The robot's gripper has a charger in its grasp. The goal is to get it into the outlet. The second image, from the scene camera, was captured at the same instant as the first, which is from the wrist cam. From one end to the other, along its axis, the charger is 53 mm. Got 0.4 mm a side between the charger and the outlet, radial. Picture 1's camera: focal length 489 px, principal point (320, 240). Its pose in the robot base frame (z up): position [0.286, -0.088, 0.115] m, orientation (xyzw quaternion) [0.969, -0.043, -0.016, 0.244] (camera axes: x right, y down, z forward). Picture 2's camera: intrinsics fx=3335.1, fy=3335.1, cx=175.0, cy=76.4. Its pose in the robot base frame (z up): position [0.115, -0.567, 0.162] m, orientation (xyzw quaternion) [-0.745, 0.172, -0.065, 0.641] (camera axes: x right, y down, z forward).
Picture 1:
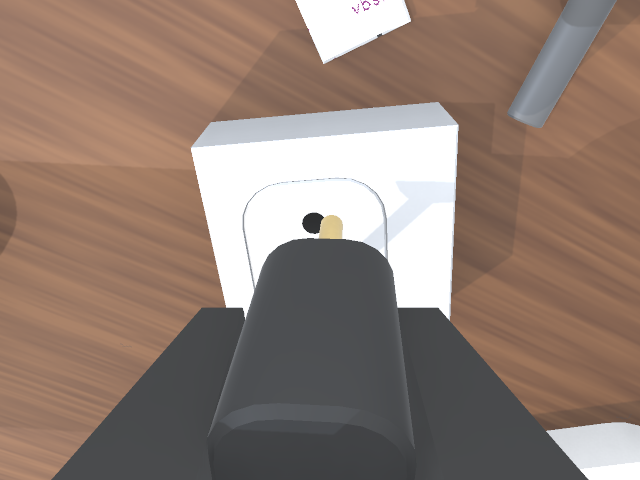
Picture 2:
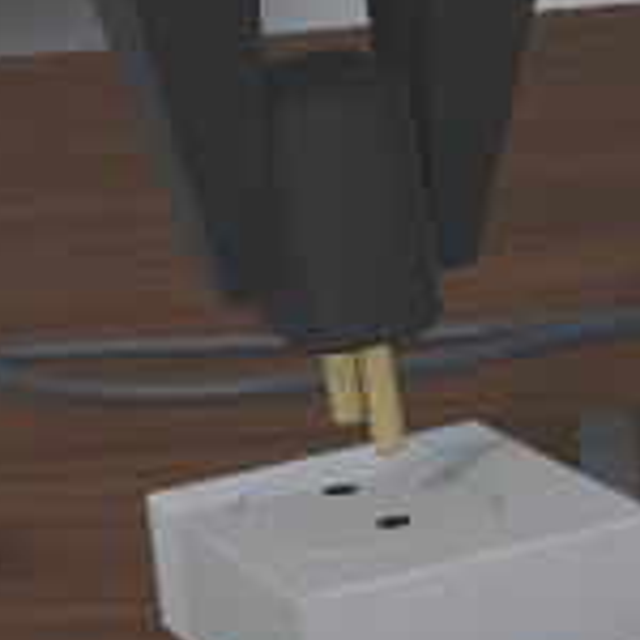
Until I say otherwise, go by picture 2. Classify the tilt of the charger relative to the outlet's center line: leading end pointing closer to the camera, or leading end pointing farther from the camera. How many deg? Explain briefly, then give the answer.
If it were straight, the charger would be seen about 74° from end-on
It's seen about 73° from end-on
Its tail end leans 74 - 73 = 1° closer to the camera, so its leading end points farther from the camera
Final answer: 1° farther
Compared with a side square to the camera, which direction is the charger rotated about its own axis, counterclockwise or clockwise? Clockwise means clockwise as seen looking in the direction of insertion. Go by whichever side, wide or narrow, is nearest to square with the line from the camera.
counterclockwise
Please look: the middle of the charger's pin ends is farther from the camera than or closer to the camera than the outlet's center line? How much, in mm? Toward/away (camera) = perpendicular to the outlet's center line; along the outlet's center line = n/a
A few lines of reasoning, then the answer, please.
Picture 2: leading end at (370, 436), outlet at (366, 505)
Picture 1: leading end at (331, 264), outlet at (318, 260)
Let g be the gap along the axis, d the offset away from picture 2's camera, and s the offset to the right in picture 2
s ≈ 1.6 mm
In picture 2 it looks 9.6 mm out along the axis: 0.95 g + 0.3 d = 9.6
In picture 1 it looks 0.8 mm out along the axis: 0.51 g - 0.83 d + 0.22 s = 0.8
Solving: g = 8.6 mm, d = 4.7 mm
Final answer: 4.7 mm farther
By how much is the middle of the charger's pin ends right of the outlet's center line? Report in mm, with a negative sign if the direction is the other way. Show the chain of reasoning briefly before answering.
Leading end at (370, 436), outlet at (366, 505)
Gap along the axis ≈ 8.6 mm
Pushed straight in, it lands at (376, 494)
Its miss has a component of 11.2 px right
Scale that way ≈ 7.06 px/mm
Offset = 11.2 / 7.06 = 1.6 mm
Final answer: 1.6
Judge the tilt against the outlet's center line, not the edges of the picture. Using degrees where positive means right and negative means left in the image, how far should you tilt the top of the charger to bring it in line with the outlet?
3°
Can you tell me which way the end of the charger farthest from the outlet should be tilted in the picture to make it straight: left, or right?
Right
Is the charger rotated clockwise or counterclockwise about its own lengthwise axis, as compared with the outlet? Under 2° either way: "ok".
clockwise
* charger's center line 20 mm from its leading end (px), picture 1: (326, 326)
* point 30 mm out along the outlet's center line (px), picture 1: (315, 350)
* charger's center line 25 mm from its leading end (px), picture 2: (341, 268)
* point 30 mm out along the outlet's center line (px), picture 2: (342, 300)
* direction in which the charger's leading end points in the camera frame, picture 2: [0.17, 0.97, 0.19]
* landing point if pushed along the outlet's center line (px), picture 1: (330, 244)
